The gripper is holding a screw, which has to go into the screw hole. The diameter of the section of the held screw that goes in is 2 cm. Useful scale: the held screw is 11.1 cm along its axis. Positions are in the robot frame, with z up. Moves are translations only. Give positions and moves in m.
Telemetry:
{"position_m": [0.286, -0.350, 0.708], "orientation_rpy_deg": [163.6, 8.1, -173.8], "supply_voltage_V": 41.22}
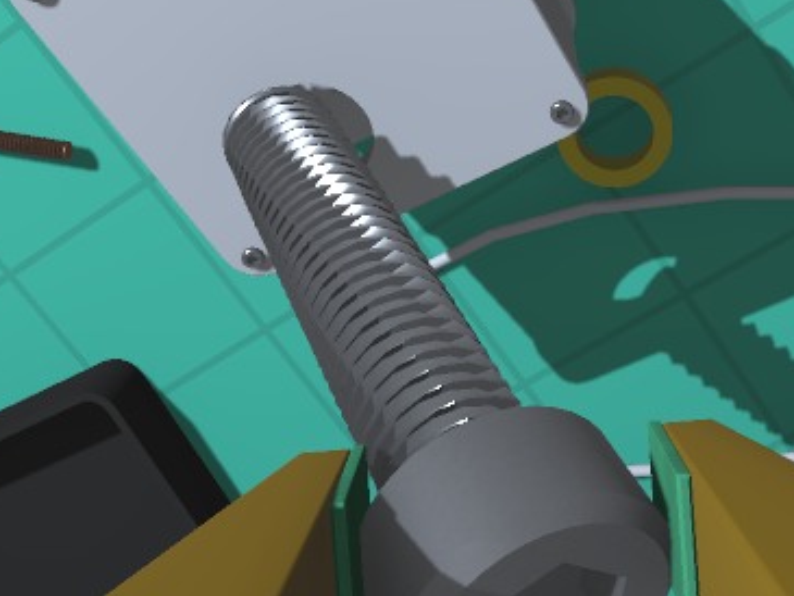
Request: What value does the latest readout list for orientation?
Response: [163.6, 8.1, -173.8]
